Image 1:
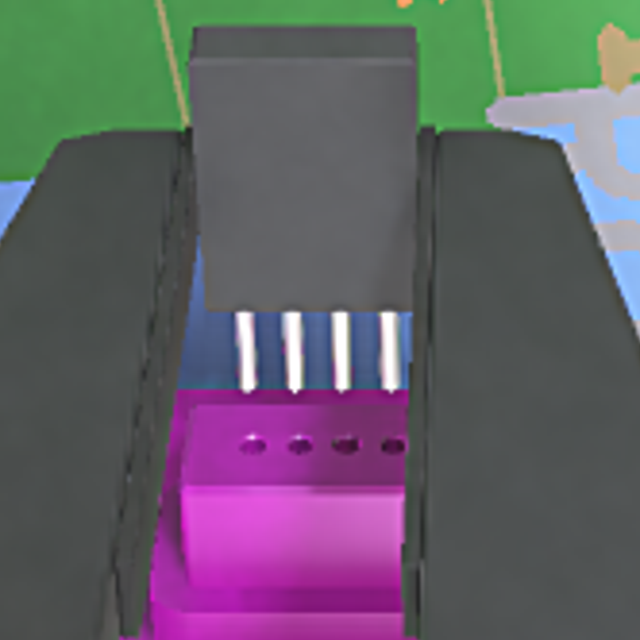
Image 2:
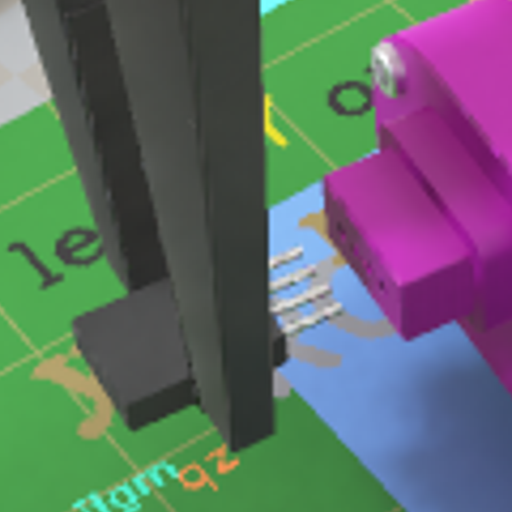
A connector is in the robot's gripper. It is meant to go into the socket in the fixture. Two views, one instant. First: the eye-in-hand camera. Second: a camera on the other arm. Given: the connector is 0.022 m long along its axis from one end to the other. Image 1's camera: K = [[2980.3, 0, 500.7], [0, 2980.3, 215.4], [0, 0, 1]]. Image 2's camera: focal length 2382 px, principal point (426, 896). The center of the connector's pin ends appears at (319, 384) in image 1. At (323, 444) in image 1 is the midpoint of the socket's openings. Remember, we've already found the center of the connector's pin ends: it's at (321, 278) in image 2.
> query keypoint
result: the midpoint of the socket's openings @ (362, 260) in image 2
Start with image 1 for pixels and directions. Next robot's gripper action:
It's lined up and straight, so guide it straight in.
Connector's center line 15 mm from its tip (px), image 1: (308, 153)
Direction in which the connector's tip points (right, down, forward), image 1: [0.00, 0.81, 0.58]
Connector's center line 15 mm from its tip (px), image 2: (168, 346)
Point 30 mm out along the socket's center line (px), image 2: (54, 395)
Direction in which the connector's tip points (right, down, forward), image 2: [0.88, -0.44, 0.20]
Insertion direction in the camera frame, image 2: [0.88, -0.44, 0.20]
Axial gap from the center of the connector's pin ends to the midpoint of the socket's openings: 4.1 mm
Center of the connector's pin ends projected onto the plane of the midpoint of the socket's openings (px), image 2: (362, 260)
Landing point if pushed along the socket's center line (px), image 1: (322, 444)
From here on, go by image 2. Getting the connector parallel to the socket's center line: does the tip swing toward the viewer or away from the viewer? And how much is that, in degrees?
0°
